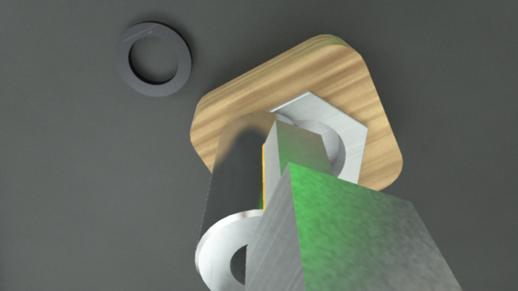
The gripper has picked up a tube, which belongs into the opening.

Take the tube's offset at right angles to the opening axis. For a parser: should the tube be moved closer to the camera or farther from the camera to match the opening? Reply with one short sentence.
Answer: It should be moved farther from the camera.

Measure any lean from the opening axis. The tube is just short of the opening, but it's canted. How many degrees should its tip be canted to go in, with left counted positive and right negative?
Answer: +3°

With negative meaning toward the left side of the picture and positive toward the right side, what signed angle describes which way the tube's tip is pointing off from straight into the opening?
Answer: +3°

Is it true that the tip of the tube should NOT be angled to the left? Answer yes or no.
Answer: no

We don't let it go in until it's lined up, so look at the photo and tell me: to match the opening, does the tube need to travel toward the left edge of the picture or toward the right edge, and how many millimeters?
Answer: Toward the right edge, 14 mm

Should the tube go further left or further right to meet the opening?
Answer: right

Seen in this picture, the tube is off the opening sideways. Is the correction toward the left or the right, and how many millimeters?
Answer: Toward the right, 14 mm
